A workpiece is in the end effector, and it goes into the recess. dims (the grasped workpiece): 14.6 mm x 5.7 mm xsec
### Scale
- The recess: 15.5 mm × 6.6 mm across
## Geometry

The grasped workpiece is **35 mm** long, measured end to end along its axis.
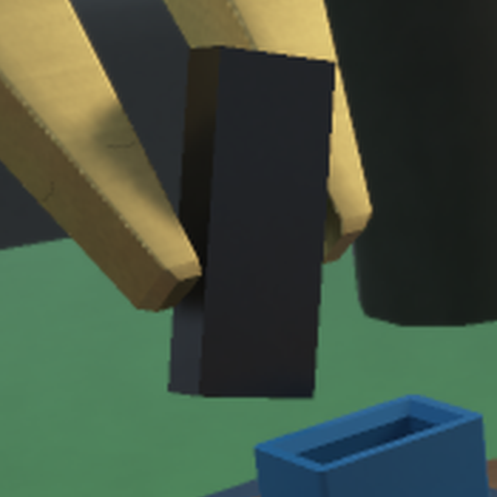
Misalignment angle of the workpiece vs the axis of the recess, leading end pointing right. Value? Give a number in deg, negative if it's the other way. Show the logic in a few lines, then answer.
Leading end at (241, 395)
30 mm back along its center line: (260, 105)
If it were straight, that would be at (207, 110)
The difference has a component of 51.7 px right
At about 9.87 px/mm, that's 51.7 / 9.87 = 5.2 mm
Its top leans asin(5.2 / 30) = 10° that way, so its leading end points left
Answer: -10
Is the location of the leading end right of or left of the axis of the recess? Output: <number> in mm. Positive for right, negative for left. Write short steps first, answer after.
Leading end at (241, 395), recess at (368, 430)
Gap along the axis ≈ 2.5 mm
Pushed straight in, it lands at (244, 418)
Its miss has a component of 122.2 px left
Scale that way ≈ 9.77 px/mm
Offset = 122.2 / 9.77 = 12.5 mm
Answer: -12.5
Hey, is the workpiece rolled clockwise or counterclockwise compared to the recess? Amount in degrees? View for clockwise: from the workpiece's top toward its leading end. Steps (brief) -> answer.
Across its leading end, its midline runs from (182, 394) to (297, 397)
Matched to the recess, that would run from (182, 394) to (298, 397)
So it's rolled about 1° counterclockwise
Answer: Counterclockwise, 1°
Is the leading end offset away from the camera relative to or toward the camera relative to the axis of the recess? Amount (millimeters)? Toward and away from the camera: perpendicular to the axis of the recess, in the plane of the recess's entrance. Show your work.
Leading end at (241, 395), recess at (368, 430)
Gap along the axis ≈ 2.5 mm
Pushed straight in, it lands at (244, 418)
Its miss has a component of 26.3 px away from the camera
Scale that way ≈ 3.08 px/mm
Offset = 26.3 / 3.08 = 8.5 mm
Answer: Away, 8.5 mm
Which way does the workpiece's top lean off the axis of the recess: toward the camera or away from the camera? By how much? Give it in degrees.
Away, 14°
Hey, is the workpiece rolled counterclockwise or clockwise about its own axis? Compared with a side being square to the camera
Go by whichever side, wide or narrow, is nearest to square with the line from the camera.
Counterclockwise
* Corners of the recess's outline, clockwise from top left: (287, 444), (408, 404), (448, 417), (325, 458)
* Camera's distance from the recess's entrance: 21.2 cm
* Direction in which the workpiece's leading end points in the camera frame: [-0.06, 1.00, 0.07]
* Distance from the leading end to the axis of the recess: 15.2 mm
